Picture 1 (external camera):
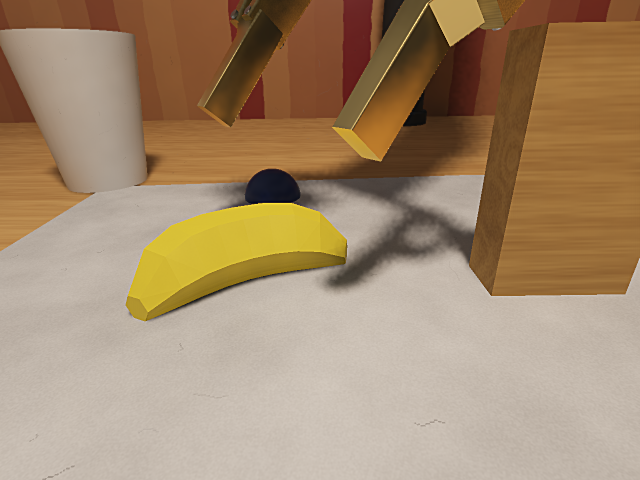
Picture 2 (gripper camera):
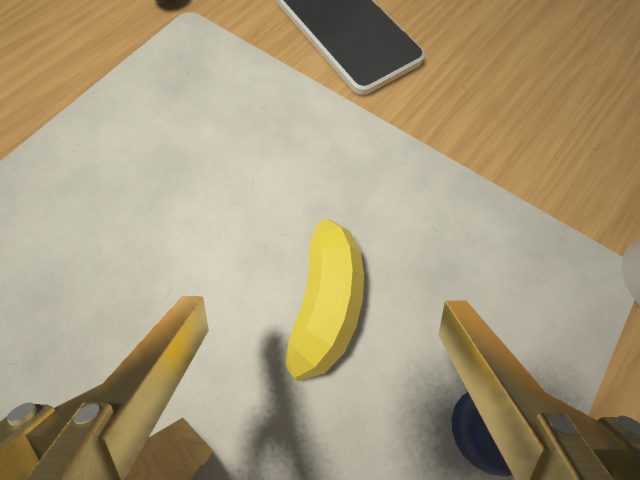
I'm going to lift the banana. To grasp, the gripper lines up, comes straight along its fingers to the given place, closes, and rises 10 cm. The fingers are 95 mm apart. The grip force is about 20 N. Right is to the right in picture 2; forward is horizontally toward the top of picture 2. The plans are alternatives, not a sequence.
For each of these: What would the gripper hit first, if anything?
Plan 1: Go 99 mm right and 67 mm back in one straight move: Nothing
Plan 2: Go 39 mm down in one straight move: The tall block
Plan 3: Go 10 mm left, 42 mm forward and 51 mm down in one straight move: Nothing
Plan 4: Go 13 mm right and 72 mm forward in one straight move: Nothing
